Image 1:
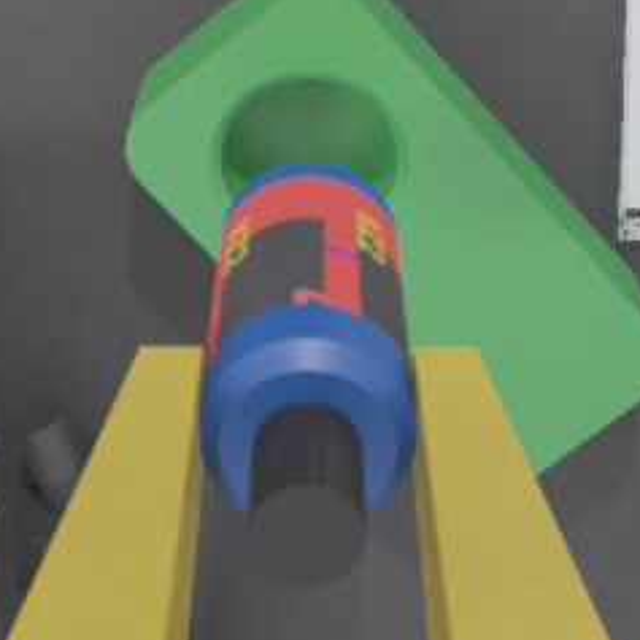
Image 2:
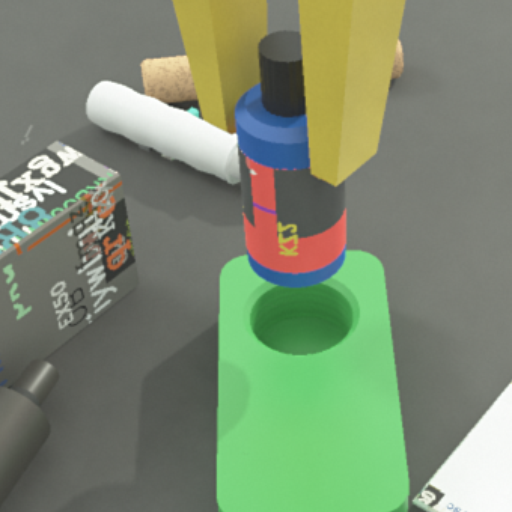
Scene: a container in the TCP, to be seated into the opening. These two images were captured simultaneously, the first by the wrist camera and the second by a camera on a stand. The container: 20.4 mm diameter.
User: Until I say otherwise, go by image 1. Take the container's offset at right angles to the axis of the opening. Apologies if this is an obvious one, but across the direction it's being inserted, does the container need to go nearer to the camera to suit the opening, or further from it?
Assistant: nearer

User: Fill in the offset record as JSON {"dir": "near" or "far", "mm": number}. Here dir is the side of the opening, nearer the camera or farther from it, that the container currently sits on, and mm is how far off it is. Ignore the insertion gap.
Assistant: {"dir": "far", "mm": 0.7}

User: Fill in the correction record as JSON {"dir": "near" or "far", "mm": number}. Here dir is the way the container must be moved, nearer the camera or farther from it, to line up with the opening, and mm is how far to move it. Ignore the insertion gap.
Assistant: {"dir": "near", "mm": 0.7}
